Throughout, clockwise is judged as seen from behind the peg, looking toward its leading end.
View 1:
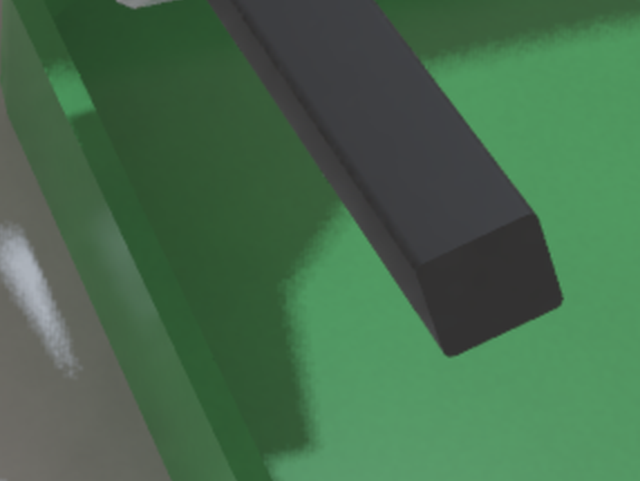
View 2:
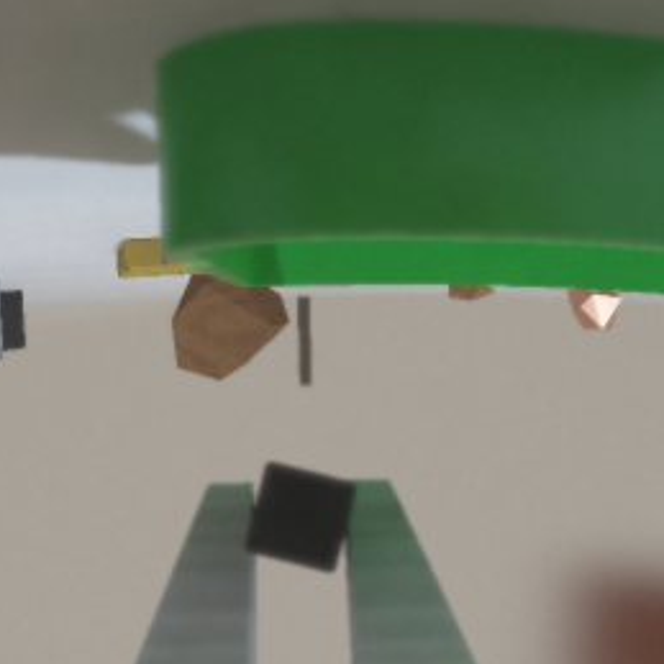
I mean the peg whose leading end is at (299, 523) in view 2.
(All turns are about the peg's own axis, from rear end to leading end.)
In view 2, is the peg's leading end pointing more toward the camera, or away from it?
away

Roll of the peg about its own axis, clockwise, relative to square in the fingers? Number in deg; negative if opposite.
16
